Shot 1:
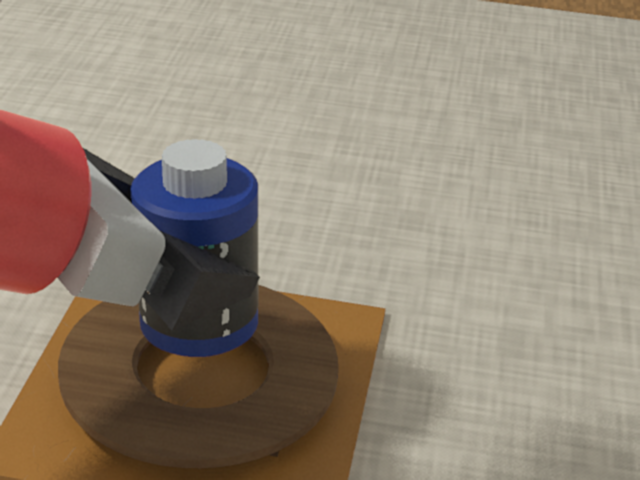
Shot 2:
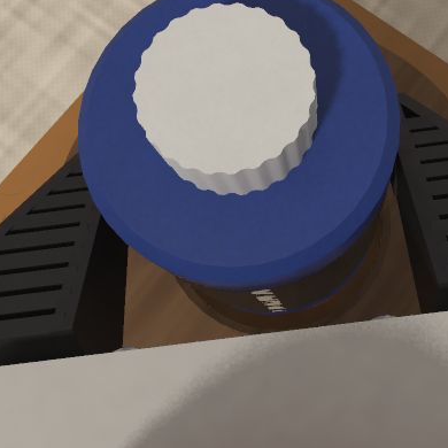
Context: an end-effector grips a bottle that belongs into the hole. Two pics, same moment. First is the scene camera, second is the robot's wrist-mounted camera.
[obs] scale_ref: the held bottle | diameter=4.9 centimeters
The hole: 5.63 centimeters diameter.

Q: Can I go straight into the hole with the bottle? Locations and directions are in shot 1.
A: Yes. It's lined up and straight, so guide it straight in.
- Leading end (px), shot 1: (199, 323)
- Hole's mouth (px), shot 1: (203, 359)
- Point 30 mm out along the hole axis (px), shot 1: (203, 304)
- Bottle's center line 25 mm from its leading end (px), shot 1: (197, 274)
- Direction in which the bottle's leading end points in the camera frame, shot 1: [-0.03, 0.84, 0.55]
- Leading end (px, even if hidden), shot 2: (272, 209)
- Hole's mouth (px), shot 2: (276, 219)
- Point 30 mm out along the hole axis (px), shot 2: (271, 192)
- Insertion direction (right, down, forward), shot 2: [0.02, 0.30, 0.95]
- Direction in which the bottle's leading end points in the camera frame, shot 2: [0.06, 0.28, 0.96]
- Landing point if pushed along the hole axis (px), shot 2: (275, 226)
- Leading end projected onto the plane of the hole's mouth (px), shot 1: (199, 360)
